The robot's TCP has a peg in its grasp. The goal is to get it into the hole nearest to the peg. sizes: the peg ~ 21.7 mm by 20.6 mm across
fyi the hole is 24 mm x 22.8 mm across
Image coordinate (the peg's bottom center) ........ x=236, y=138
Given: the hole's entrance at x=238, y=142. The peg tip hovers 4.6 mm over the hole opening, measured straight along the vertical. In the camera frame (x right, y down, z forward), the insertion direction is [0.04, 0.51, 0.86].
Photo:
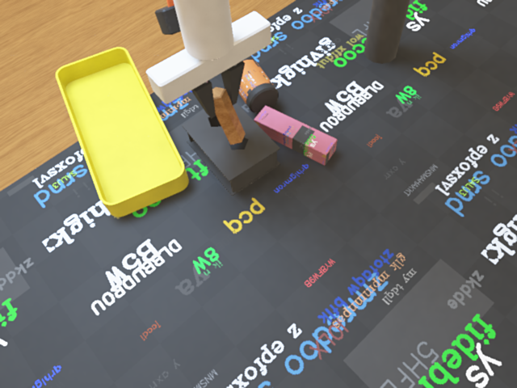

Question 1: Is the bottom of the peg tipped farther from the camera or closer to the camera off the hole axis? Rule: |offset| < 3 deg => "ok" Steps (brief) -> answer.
Bottom at x=236, y=138
50 mm back along its center line: x=220, y=104
If it were straight, that would be at x=232, y=109
The difference has a component of 7.8 px farther from the camera
At about 0.72 px/mm, that's 7.8 / 0.72 = 10.8 mm
Its back end leans asin(10.8 / 50) = 12° that way, so its bottom points closer to the camera
So: closer

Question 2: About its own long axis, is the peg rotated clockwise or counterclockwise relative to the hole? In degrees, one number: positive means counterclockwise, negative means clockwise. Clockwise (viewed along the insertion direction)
1

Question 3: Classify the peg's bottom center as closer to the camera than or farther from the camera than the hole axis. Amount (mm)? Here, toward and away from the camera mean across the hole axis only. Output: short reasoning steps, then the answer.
Bottom at x=236, y=138, hole at x=238, y=142
Gap along the axis ≈ 4.6 mm
Pushed straight in, it lands at x=236, y=141
Its miss has a component of 1.4 px farther from the camera
Scale that way ≈ 0.7 px/mm
Offset = 1.4 / 0.7 = 2.0 mm
So: 2.0 mm farther

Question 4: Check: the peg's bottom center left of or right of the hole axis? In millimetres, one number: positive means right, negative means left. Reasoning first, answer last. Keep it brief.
Bottom at x=236, y=138, hole at x=238, y=142
Gap along the axis ≈ 4.6 mm
Pushed straight in, it lands at x=236, y=141
Its miss has a component of 0.9 px left
Scale that way ≈ 0.87 px/mm
Offset = 0.9 / 0.87 = 1.0 mm
So: -1.0
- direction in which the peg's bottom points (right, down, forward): [0.29, 0.63, 0.72]
